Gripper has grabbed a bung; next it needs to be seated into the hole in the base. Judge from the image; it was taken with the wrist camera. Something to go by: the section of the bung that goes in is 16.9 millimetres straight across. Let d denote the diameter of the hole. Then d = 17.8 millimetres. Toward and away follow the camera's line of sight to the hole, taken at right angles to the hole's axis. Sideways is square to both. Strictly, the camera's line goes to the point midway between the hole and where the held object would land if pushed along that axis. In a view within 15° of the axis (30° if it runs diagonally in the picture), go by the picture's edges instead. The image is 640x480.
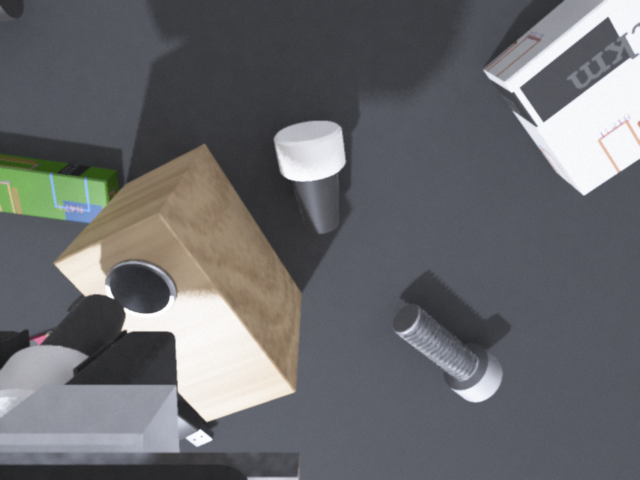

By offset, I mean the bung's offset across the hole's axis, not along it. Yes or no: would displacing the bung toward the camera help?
Yes

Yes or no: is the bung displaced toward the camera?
No

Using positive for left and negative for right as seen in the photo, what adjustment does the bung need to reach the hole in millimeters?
-6 mm

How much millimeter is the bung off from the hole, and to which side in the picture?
6 mm to the left

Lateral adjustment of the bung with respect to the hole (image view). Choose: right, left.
Right
